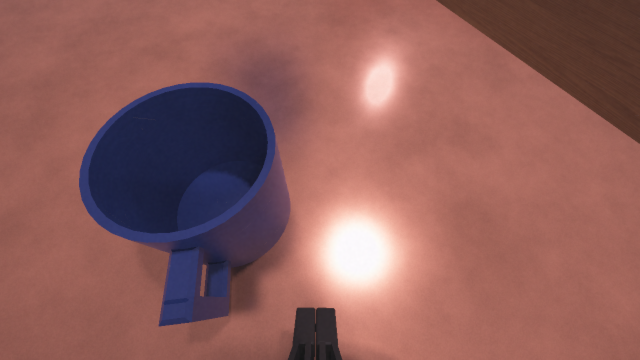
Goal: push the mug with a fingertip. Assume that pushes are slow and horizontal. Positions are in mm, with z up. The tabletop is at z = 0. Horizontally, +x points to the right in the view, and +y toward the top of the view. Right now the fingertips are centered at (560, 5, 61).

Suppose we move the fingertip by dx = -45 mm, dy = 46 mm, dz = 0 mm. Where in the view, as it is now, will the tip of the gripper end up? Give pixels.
(221, 206)

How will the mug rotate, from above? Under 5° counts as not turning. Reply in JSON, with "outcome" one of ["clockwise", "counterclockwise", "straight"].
{"outcome": "straight"}

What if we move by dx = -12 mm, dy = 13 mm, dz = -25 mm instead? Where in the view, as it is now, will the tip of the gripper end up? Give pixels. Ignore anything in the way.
(292, 284)

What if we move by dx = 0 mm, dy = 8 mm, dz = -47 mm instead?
(315, 296)

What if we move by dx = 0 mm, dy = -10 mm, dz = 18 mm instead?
(315, 356)
